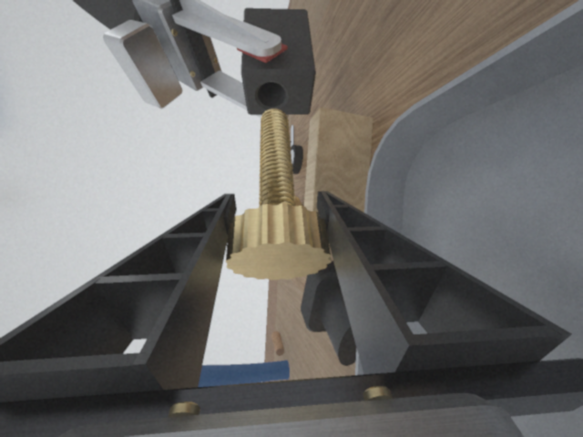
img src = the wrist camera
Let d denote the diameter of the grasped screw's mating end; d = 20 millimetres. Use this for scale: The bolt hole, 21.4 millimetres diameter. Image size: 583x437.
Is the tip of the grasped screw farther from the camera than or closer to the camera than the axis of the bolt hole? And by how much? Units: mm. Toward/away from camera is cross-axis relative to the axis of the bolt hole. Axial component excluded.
closer, 2.5 mm

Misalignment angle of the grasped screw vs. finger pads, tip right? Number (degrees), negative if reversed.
0

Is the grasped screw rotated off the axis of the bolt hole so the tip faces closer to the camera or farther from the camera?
farther
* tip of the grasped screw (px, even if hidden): [274, 120]
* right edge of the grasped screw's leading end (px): [287, 121]
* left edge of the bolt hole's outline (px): [257, 96]
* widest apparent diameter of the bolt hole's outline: 28 px
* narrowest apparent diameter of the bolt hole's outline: 25 px
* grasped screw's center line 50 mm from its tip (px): [276, 174]
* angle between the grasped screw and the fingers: 26°
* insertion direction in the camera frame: [-0.05, -0.92, 0.39]
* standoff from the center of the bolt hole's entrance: 26.5 mm
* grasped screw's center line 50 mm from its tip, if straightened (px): [276, 182]
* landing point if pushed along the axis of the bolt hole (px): [273, 94]
